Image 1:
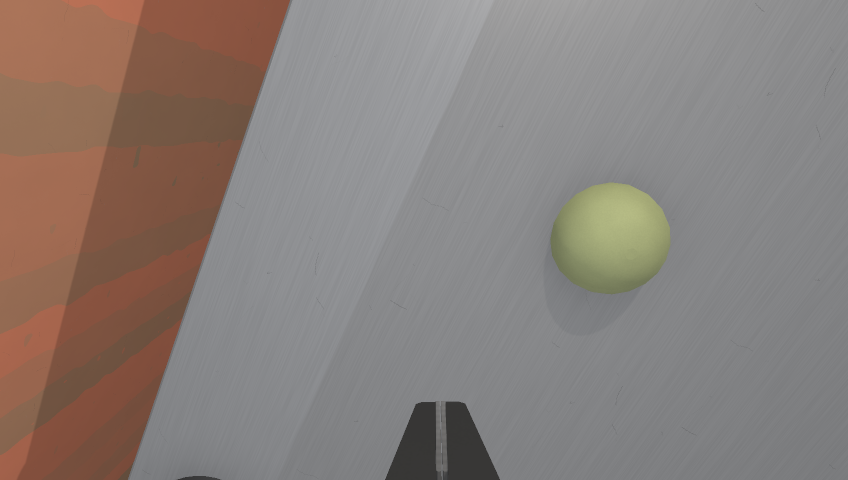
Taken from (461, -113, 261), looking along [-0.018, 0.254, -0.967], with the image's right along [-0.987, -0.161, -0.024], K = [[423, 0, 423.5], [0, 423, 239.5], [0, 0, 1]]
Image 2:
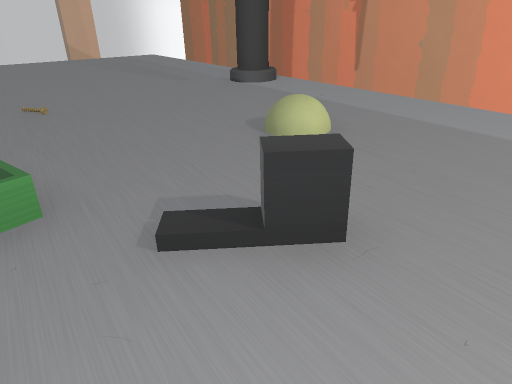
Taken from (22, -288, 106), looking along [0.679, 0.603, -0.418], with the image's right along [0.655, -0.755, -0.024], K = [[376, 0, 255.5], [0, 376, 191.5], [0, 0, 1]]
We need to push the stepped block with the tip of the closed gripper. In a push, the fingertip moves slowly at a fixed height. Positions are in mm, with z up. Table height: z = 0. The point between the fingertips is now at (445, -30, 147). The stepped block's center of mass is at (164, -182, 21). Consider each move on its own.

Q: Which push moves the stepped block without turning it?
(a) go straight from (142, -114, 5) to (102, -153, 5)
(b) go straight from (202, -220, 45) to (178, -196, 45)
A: (b)
